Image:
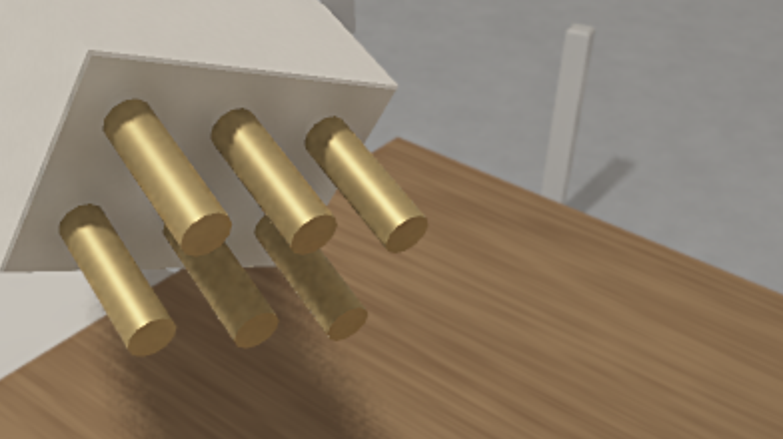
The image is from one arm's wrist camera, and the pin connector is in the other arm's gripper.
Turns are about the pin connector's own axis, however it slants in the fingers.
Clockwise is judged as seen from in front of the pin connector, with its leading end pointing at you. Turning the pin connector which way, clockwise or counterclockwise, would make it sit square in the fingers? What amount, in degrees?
30.5° counterclockwise
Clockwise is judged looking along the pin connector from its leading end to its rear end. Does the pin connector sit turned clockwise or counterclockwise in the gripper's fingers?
Clockwise
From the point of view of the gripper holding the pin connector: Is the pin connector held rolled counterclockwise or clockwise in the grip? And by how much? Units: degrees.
30.5° counterclockwise
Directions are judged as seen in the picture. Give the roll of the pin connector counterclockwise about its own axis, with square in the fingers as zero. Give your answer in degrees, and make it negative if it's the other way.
-30.5
